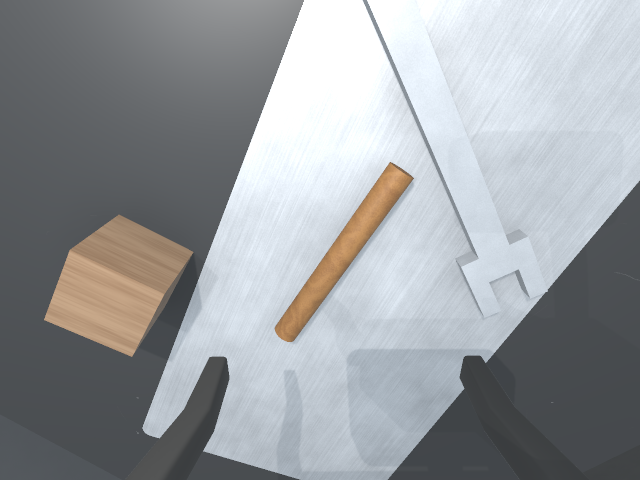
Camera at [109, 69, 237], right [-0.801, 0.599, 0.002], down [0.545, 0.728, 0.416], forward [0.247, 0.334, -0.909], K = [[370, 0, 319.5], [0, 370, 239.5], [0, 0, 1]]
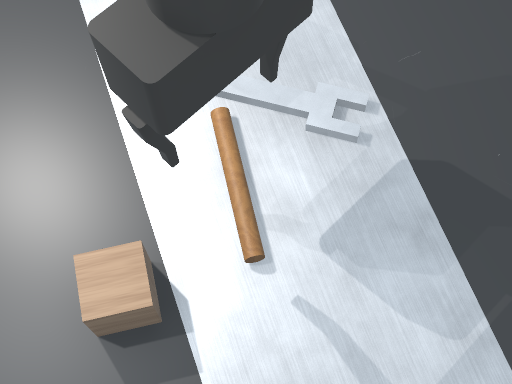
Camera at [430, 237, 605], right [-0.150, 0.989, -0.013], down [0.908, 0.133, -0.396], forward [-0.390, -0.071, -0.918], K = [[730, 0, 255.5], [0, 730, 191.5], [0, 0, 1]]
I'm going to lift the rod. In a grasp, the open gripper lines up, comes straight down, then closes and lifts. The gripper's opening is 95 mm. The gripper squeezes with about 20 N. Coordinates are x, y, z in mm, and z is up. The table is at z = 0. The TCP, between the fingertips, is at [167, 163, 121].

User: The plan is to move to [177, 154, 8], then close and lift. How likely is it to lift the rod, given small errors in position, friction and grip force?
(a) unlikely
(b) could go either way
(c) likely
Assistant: b

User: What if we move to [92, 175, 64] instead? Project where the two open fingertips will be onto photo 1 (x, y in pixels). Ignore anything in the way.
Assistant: [377, 231] and [564, 231]

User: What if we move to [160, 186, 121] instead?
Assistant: [278, 393] and [502, 392]
